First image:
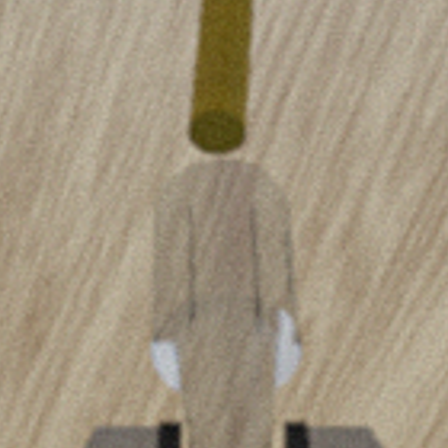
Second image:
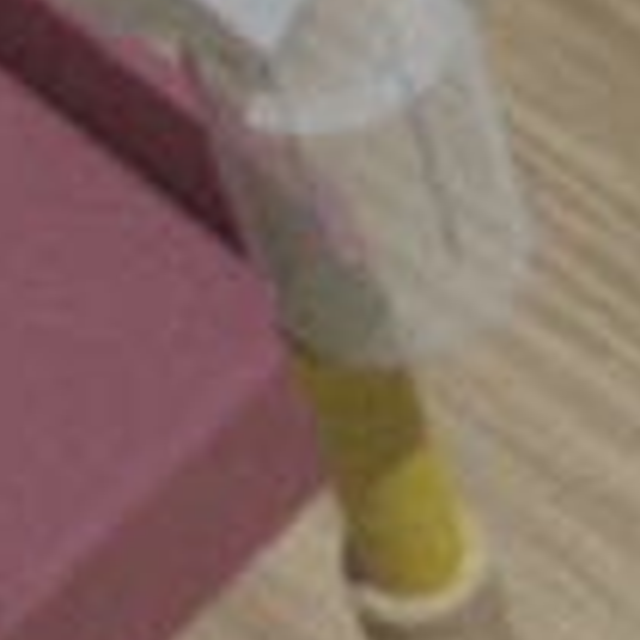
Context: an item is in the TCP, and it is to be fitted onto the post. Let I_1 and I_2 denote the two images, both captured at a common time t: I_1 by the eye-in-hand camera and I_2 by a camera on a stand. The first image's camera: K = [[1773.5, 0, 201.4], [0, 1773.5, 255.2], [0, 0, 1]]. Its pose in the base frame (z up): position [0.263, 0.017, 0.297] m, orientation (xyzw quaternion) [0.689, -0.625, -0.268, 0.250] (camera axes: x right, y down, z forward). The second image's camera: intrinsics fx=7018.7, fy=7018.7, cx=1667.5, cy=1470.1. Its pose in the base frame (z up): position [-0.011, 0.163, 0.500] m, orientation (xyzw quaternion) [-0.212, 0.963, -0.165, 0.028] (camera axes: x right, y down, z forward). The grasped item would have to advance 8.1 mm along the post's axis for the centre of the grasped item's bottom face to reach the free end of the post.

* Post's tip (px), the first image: (217, 132)
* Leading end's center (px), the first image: (221, 212)
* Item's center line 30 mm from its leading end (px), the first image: (228, 400)
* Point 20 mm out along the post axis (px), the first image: (207, 252)
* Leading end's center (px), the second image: (394, 255)
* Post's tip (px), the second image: (330, 311)
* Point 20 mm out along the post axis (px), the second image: (270, 134)
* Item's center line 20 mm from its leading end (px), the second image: (328, 45)
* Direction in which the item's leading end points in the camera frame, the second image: [0.01, 0.41, 0.91]
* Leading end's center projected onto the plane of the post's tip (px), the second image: (416, 324)
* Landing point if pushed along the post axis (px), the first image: (225, 166)
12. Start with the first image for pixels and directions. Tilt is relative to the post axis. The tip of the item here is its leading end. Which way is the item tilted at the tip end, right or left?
Left
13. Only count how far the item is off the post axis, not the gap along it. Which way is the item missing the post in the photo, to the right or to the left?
It's missing it to the right.
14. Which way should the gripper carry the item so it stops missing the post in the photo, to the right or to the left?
It should carry it to the left.
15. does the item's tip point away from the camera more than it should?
yes
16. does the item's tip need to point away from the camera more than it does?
no
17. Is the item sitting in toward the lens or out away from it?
out
